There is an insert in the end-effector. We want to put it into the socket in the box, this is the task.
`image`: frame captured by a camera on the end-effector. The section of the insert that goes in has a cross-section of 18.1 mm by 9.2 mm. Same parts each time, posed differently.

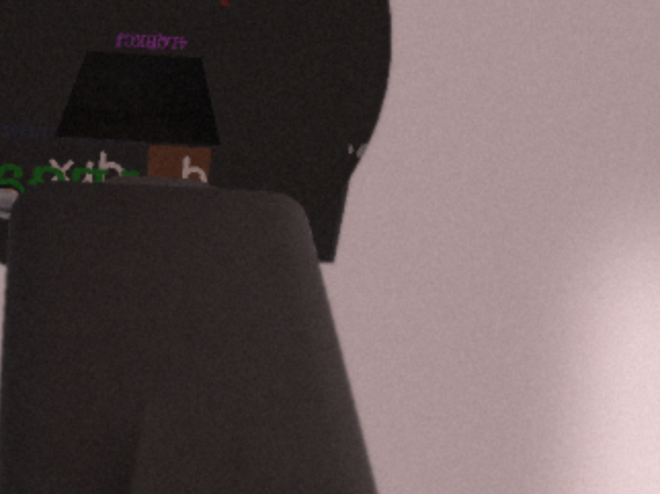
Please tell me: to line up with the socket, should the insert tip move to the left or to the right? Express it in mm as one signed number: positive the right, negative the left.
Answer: 0

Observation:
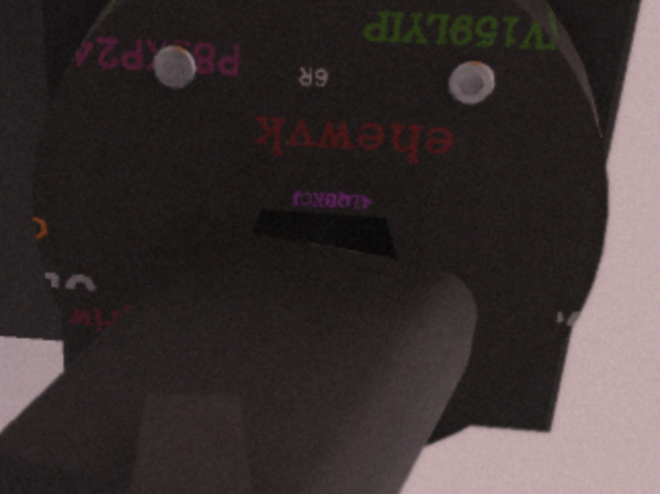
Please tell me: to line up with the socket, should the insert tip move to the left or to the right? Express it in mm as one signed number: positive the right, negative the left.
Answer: -3

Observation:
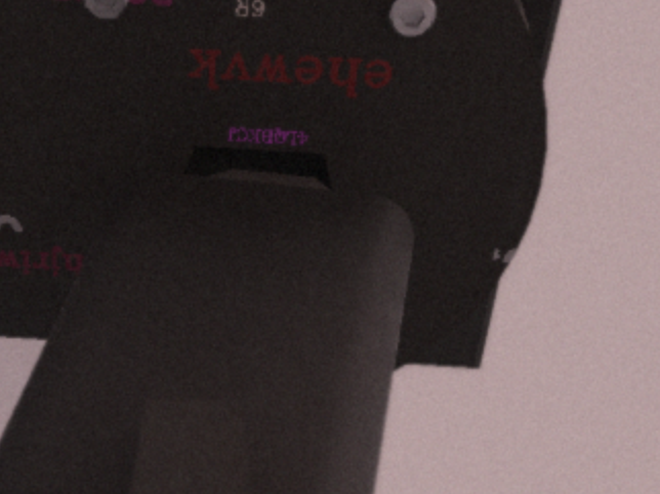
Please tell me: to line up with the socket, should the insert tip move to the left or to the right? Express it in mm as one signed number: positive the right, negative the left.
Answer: -2

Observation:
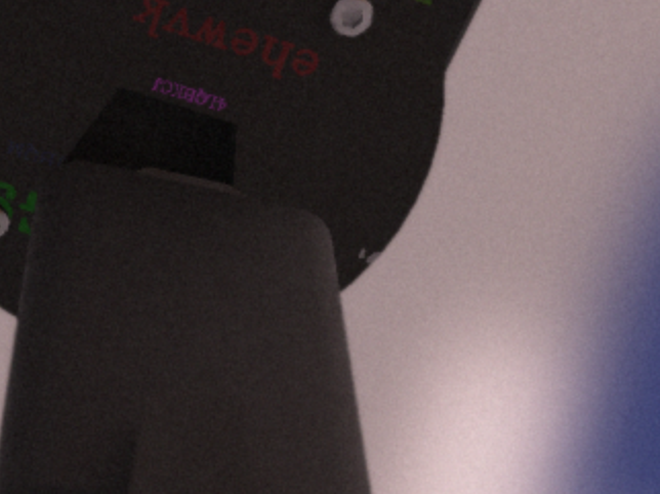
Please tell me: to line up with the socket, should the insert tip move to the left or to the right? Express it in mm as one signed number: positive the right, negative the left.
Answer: -2

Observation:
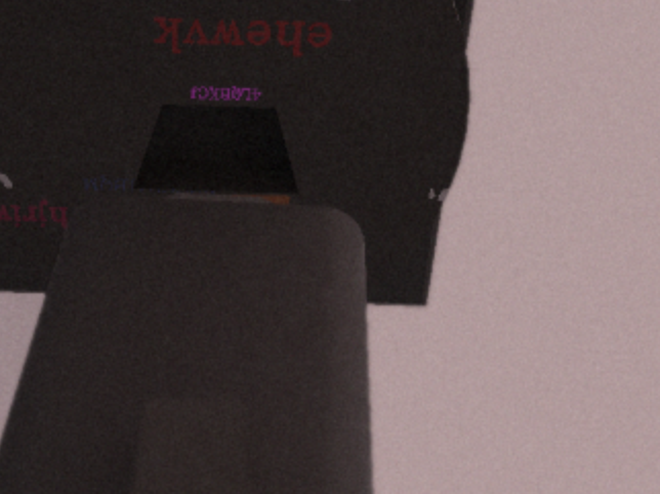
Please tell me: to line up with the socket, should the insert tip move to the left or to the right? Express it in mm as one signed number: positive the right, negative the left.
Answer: -1

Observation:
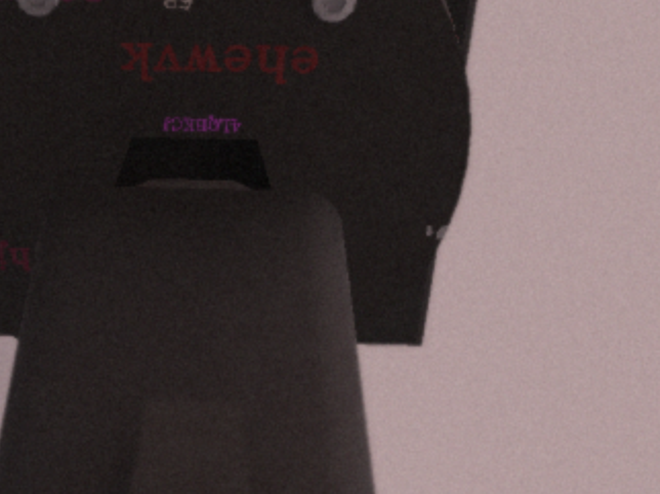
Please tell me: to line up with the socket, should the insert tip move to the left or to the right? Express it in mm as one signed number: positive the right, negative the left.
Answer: 0

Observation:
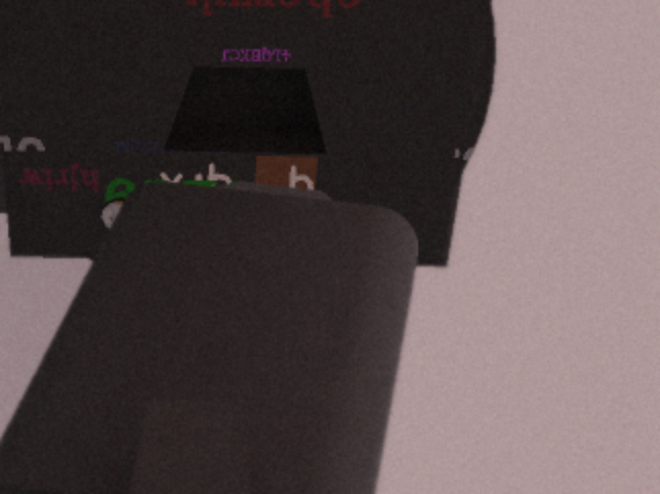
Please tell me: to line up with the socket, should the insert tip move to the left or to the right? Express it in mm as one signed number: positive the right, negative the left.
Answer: -3

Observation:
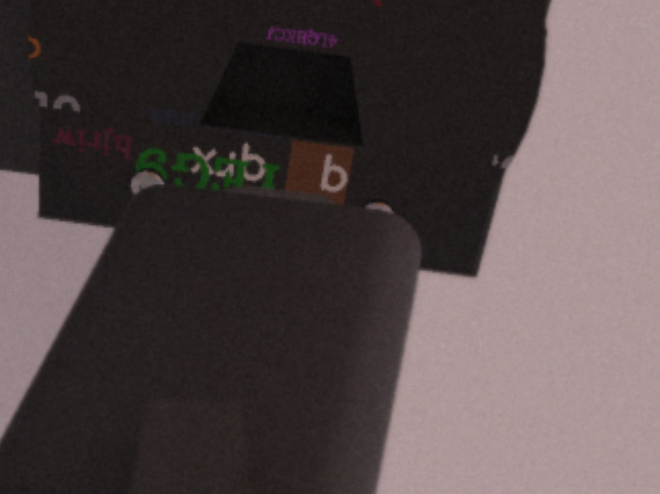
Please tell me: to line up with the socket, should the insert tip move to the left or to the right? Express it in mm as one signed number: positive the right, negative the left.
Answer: -1
